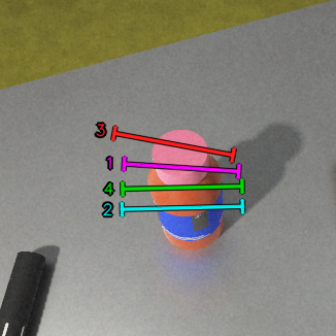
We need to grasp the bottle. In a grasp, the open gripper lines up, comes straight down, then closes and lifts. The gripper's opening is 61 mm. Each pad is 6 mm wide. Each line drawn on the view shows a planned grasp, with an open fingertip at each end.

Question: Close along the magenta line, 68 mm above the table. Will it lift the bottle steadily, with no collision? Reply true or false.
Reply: true
